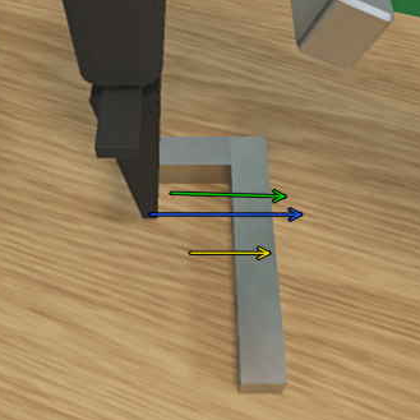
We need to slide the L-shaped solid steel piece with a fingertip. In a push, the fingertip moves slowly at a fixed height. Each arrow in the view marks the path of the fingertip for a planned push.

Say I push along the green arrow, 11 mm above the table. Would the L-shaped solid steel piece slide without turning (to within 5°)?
No.

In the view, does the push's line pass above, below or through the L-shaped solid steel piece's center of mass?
Above it

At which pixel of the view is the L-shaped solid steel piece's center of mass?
(236, 227)

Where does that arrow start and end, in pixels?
From (170, 193) to (284, 196)
